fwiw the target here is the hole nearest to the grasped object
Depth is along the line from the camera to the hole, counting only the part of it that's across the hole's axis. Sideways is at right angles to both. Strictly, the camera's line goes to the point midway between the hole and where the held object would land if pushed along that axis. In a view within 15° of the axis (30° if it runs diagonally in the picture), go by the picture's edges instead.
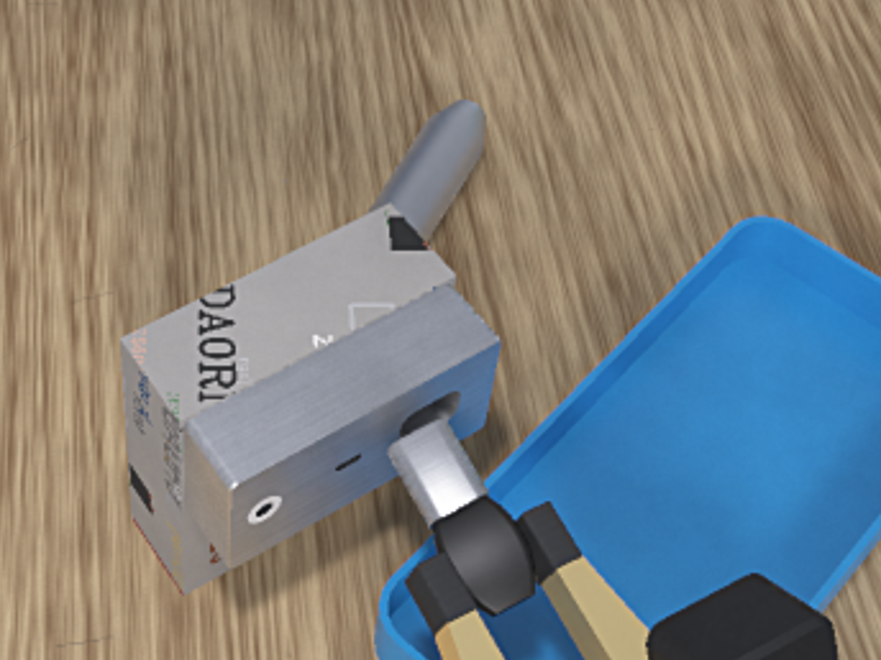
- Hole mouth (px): (429, 417)
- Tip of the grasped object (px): (416, 436)
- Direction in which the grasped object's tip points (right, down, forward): [-0.43, -0.78, 0.45]
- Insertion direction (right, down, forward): [-0.50, -0.61, 0.62]
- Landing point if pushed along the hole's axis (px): (407, 425)

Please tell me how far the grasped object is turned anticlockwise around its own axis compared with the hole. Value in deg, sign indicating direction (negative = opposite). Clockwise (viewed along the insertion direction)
+15

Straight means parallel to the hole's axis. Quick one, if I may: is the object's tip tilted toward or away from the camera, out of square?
Toward

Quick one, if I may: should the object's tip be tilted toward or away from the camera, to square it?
Away

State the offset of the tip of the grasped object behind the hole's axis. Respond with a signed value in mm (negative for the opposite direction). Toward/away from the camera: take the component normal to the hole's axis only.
-6

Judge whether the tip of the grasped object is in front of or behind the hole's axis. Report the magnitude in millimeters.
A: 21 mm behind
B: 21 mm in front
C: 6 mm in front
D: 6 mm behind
C

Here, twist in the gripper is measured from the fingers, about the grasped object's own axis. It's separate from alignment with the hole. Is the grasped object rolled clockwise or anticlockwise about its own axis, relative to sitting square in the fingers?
Anticlockwise
